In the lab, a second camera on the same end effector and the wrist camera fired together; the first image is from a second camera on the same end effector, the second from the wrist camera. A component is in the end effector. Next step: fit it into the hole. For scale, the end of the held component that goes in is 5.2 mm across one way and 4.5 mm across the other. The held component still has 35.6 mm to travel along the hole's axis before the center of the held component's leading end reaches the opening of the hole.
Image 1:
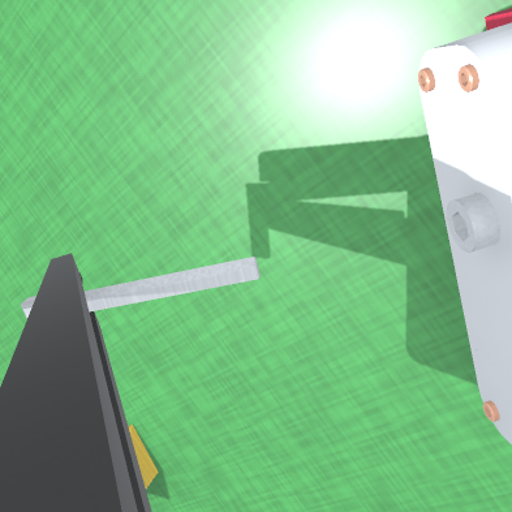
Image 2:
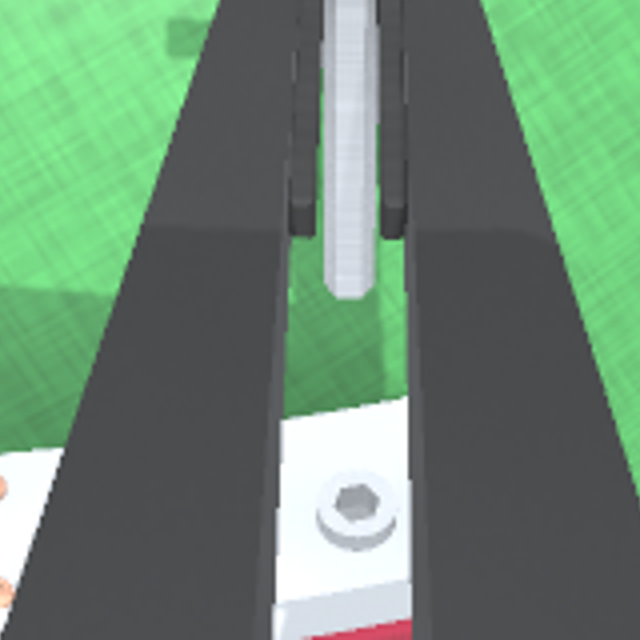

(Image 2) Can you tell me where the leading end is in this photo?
(349, 286)
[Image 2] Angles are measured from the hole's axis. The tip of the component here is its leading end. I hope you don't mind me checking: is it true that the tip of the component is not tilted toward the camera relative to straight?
No
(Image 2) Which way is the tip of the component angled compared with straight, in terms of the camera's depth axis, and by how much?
Toward the camera, 11°
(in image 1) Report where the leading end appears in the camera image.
(257, 267)
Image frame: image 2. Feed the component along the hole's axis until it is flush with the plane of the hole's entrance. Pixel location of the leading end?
(346, 443)
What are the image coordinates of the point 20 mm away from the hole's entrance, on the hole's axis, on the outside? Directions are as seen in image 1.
(350, 258)
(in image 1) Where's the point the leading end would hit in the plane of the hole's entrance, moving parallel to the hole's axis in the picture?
(437, 213)
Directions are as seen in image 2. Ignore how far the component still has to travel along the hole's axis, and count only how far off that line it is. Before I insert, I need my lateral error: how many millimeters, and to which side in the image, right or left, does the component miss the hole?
1.4 mm, left
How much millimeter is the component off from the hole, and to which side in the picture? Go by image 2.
1.4 mm to the left
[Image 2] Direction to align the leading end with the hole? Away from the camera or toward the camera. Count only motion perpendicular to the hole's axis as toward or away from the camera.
toward
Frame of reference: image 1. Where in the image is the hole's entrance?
(460, 226)
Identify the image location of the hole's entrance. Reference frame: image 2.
(357, 502)
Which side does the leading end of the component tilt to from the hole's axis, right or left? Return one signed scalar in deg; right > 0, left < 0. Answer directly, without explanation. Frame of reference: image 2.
0
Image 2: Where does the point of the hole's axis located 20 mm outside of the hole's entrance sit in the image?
(359, 426)
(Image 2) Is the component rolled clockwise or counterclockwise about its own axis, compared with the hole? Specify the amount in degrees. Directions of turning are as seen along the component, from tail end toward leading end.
clockwise, 13°
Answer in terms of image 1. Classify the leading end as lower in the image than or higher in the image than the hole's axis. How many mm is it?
higher, 3.5 mm
